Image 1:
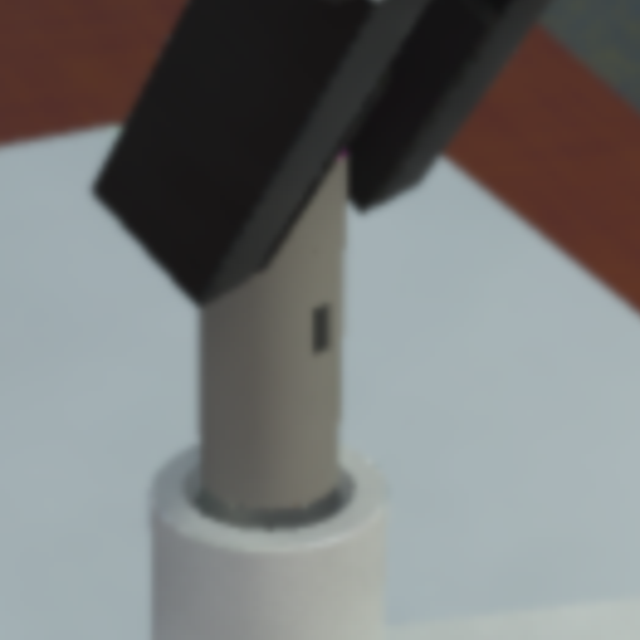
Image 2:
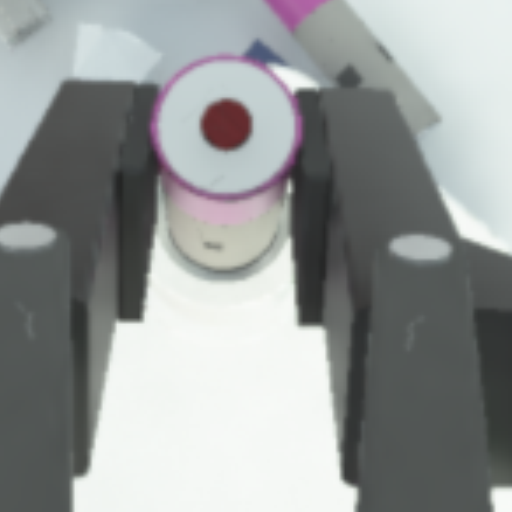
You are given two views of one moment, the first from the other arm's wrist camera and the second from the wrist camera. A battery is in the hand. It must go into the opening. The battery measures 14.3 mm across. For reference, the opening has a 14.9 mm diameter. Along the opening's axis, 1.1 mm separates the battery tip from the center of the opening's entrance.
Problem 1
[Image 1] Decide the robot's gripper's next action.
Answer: It's lined up and straight, so guide it straight in.
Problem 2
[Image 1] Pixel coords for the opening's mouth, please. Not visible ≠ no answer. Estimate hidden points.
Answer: (269,487)
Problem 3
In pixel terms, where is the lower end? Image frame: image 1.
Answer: (269,477)
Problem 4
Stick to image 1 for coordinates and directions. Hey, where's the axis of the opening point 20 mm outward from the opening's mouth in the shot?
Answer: (270,307)
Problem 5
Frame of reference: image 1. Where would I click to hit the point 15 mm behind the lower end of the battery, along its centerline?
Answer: (270,343)
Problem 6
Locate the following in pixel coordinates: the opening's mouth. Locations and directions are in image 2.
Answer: (223,214)
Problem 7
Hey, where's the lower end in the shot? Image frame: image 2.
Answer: (223,213)
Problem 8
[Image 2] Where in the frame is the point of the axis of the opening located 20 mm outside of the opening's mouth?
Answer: (224,186)
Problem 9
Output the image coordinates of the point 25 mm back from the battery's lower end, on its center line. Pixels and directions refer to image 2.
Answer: (224,176)
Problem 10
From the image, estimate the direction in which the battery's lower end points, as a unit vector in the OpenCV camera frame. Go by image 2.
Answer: [0.01, 0.25, 0.97]
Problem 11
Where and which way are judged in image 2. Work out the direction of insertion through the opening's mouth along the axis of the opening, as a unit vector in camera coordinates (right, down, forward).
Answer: [0.01, 0.25, 0.97]
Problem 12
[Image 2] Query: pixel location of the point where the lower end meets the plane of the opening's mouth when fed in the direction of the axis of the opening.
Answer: (223,214)
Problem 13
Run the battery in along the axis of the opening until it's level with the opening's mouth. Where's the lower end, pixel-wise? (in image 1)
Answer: (269,487)
